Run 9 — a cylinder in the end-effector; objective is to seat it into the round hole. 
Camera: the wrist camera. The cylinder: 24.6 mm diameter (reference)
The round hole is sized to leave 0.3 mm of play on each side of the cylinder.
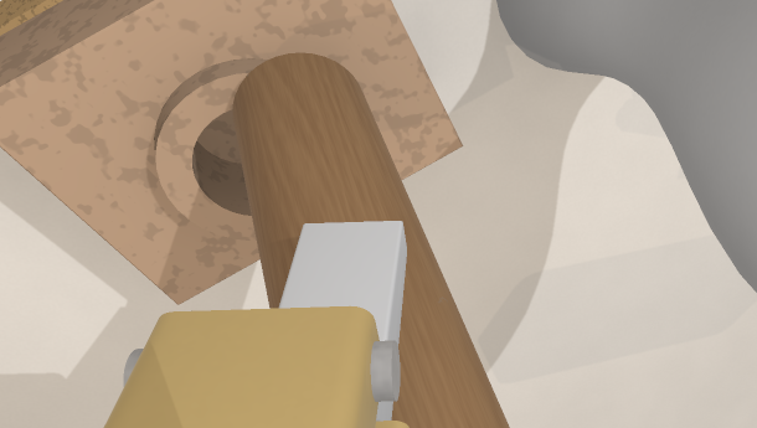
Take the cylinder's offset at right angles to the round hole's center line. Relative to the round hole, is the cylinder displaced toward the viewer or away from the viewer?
Toward the viewer
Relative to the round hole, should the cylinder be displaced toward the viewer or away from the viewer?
Away from the viewer
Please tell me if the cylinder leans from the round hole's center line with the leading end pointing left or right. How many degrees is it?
Right, 1°
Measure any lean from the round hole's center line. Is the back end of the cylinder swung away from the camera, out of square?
Yes
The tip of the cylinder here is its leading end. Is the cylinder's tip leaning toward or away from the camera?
It's leaning toward the camera.
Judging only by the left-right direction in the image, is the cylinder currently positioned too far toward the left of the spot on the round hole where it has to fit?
No
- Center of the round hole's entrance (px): (261, 163)
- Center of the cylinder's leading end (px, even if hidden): (299, 109)
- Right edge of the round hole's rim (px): (323, 147)
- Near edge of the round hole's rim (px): (241, 106)
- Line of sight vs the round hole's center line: 31°
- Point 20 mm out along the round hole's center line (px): (276, 221)
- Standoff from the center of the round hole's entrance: 0.6 mm
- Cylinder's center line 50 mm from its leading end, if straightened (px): (359, 273)
